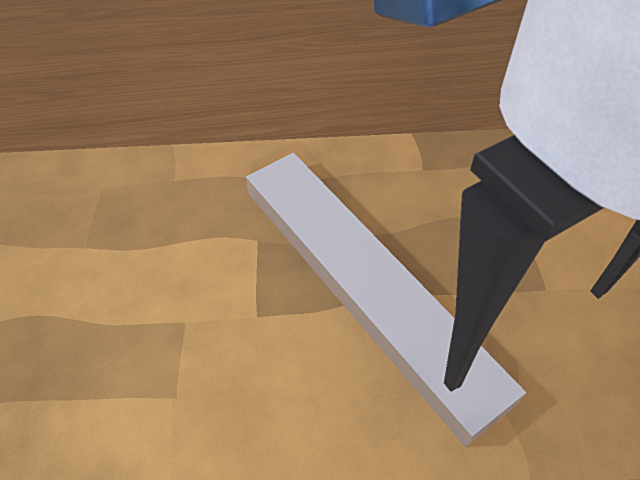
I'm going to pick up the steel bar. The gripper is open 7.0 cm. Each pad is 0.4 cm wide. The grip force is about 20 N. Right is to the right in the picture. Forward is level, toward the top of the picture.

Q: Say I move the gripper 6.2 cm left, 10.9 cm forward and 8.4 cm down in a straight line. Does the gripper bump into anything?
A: No
